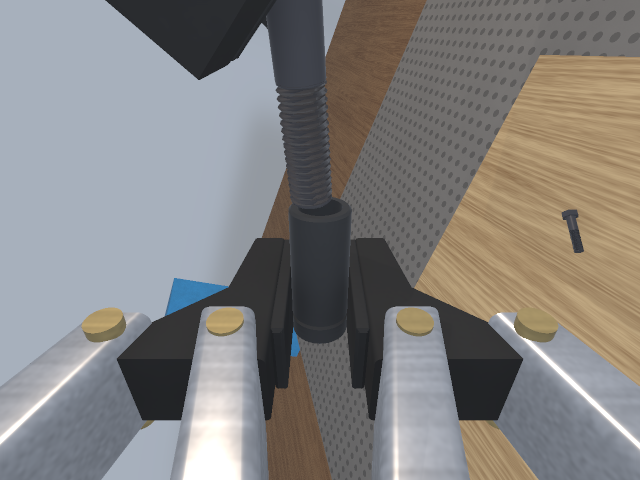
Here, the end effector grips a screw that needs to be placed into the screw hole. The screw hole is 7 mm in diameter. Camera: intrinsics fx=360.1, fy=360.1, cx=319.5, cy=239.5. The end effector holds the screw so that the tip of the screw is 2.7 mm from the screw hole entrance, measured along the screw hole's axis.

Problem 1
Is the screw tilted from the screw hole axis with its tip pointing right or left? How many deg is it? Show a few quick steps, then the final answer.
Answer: Tip at (311, 198)
20 mm back along its center line: (296, 37)
If it were straight, that would be at (309, 34)
The difference has a component of 12.1 px left
At about 9.08 px/mm, that's 12.1 / 9.08 = 1.3 mm
Its tail end leans asin(1.3 / 20) = 4° that way, so its tip points right
So: Right, 4°

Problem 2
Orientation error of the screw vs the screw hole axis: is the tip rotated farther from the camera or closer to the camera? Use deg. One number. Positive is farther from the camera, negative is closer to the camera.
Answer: 11

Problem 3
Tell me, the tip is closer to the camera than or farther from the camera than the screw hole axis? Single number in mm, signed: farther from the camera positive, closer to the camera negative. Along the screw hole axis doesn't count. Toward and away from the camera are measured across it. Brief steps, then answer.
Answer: Tip at (311, 198), screw hole at (320, 206)
Gap along the axis ≈ 2.7 mm
Pushed straight in, it lands at (311, 215)
Its miss has a component of 9.2 px closer to the camera
Scale that way ≈ 2.7 px/mm
Offset = 9.2 / 2.7 = 3.4 mm
So: -3.4
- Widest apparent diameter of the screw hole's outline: 45 px
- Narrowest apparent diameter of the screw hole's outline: 18 px
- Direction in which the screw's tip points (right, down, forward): [0.06, 0.78, 0.63]
